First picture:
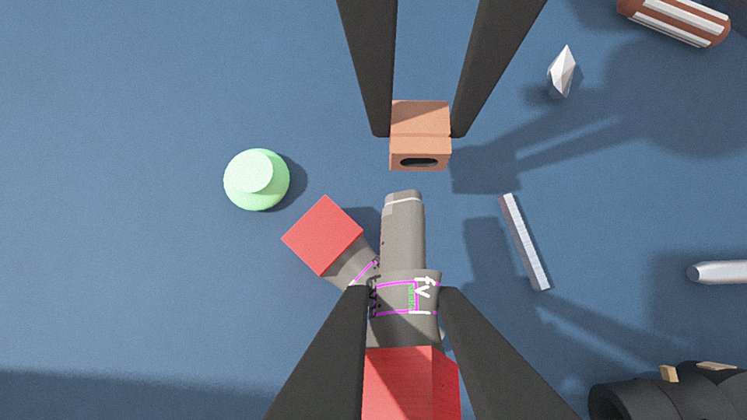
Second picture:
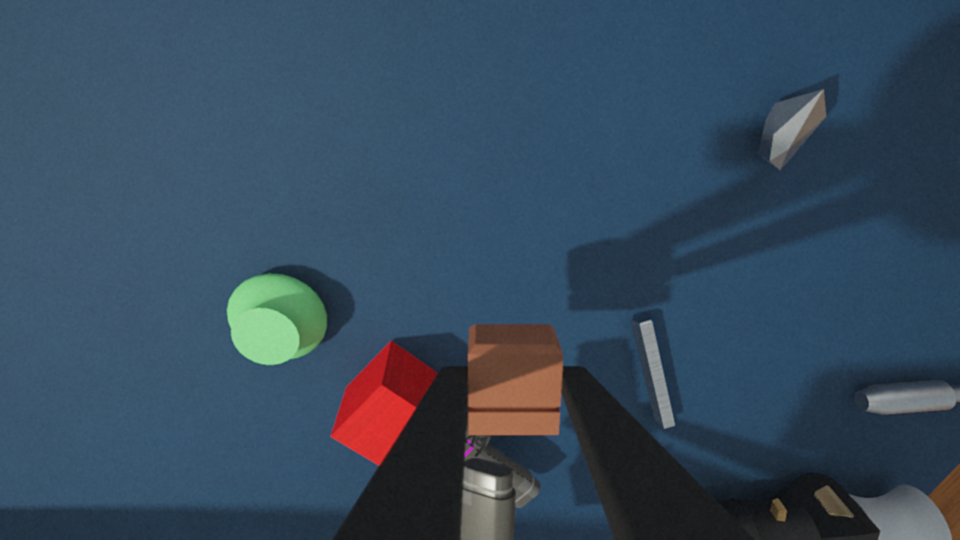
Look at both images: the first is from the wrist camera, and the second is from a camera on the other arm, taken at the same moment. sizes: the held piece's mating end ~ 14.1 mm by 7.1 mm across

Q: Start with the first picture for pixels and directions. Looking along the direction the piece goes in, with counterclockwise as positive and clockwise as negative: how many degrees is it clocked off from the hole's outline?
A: 26°

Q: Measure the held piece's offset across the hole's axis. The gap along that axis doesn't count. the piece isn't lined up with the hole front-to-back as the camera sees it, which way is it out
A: forward, toward the camera

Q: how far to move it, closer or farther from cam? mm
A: farther, 2 mm

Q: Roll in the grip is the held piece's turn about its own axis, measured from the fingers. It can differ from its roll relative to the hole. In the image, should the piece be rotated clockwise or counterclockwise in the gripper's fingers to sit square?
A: clockwise

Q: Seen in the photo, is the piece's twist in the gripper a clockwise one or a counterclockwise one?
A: It's a counterclockwise twist.

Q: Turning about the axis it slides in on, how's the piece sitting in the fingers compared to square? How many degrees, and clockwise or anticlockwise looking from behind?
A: 26 degrees anticlockwise

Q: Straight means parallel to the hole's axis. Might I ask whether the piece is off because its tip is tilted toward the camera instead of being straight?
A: No

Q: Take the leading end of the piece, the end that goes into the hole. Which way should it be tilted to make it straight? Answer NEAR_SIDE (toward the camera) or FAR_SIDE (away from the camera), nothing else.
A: NEAR_SIDE

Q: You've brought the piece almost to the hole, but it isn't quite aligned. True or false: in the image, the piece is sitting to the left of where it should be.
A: True
